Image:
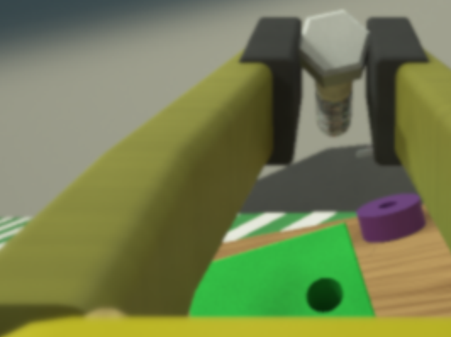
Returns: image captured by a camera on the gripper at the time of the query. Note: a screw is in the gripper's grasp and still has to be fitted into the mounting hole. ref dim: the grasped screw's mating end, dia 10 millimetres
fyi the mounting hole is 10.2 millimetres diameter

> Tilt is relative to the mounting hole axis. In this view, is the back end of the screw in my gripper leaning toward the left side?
No
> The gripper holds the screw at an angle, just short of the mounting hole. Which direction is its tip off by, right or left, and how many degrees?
Left, 3 degrees
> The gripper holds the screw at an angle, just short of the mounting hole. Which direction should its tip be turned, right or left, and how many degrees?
Right, 3 degrees
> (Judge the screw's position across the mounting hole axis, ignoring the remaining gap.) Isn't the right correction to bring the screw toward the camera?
Yes
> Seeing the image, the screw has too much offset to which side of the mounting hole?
The right
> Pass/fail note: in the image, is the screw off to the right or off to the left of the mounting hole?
Off to the right
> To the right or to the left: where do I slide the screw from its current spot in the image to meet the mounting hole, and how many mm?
To the left, 11 mm
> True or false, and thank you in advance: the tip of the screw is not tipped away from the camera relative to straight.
False
